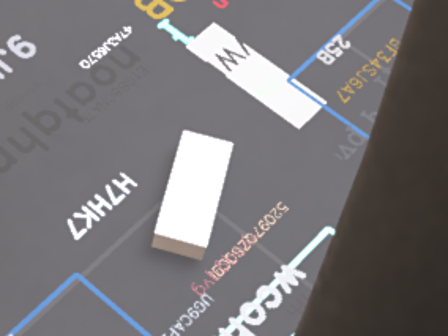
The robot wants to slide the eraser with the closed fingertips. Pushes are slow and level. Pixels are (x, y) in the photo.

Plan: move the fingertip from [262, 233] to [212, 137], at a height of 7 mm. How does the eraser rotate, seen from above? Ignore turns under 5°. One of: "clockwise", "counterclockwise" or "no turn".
counterclockwise
